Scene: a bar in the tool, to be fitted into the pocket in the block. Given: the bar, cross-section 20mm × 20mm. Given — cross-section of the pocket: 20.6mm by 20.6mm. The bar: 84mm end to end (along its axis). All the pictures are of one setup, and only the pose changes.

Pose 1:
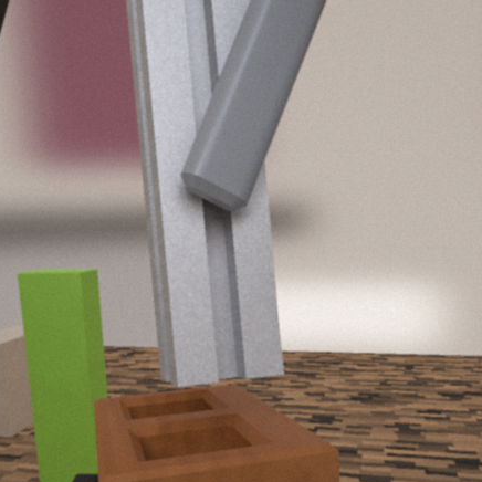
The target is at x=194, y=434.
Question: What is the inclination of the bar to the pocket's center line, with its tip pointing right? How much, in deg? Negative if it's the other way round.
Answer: +1
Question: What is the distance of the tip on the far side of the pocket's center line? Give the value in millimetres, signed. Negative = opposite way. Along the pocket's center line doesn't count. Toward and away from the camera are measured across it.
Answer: 0
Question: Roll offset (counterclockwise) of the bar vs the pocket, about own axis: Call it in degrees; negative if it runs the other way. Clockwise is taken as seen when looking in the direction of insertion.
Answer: +1

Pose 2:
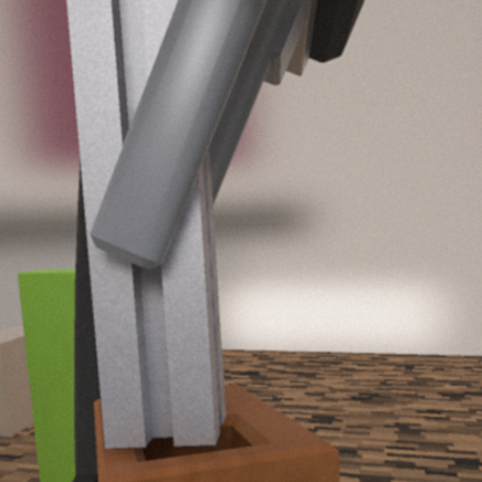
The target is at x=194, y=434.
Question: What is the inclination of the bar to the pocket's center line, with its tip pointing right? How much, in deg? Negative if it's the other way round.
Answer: 0
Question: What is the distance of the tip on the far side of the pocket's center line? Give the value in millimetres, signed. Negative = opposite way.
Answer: -1
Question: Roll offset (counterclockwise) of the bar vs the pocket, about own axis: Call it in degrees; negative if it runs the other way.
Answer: -20

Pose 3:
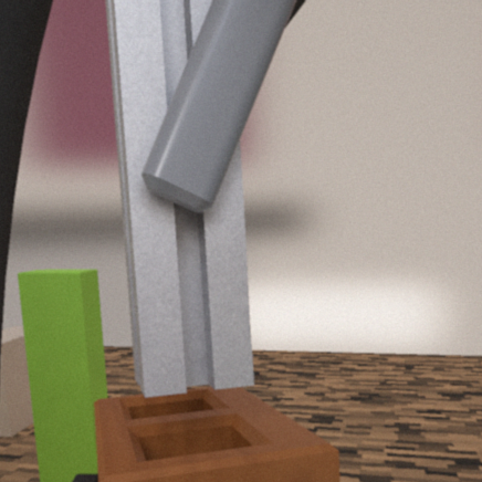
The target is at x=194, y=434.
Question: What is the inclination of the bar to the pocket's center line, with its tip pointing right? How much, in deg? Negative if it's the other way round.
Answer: 0
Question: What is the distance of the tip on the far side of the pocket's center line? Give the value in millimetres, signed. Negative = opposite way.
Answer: 0
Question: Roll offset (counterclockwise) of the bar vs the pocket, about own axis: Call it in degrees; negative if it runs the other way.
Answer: 0

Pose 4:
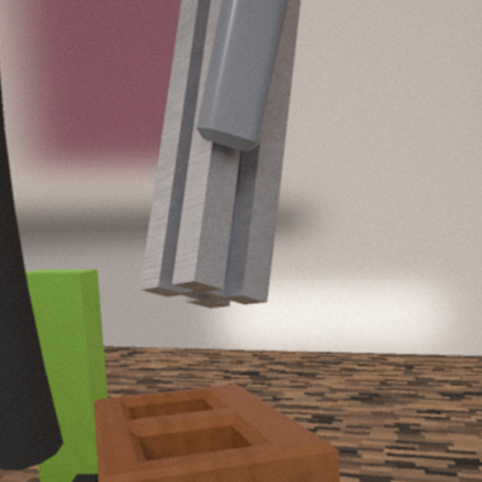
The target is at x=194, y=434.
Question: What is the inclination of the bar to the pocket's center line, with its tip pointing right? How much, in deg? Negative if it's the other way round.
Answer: -11
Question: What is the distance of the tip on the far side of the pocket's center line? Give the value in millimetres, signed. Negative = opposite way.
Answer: +13
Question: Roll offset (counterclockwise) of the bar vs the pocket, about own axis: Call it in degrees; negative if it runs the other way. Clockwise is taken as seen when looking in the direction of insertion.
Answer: +26

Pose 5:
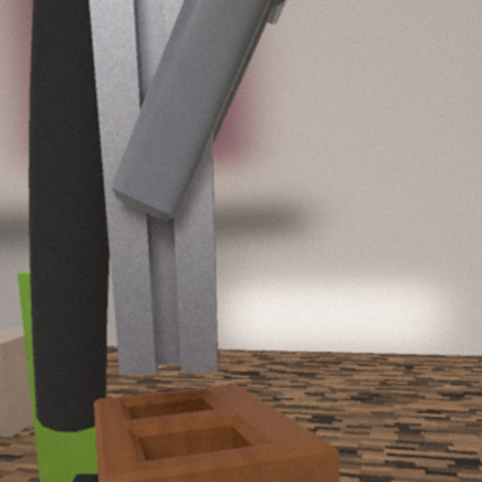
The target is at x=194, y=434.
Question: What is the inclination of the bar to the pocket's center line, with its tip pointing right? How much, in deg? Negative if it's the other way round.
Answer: -1
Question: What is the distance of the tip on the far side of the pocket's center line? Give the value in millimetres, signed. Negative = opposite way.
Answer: +15
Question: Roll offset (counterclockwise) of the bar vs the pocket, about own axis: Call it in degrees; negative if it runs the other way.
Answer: -15

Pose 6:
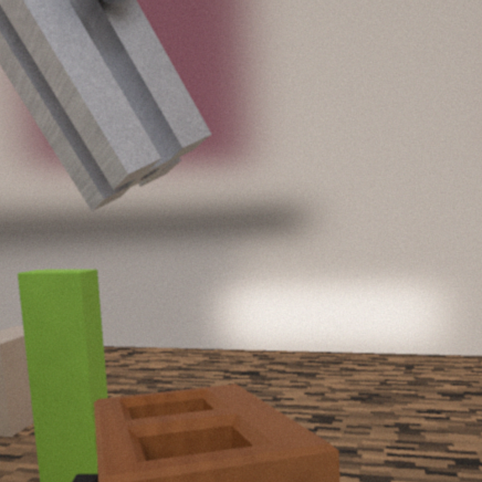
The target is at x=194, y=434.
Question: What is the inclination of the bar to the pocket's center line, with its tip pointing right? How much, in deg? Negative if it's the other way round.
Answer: +28
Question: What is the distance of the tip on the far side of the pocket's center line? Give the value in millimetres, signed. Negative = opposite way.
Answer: +3
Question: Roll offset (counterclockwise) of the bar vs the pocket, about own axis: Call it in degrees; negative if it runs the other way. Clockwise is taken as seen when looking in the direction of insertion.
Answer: +20
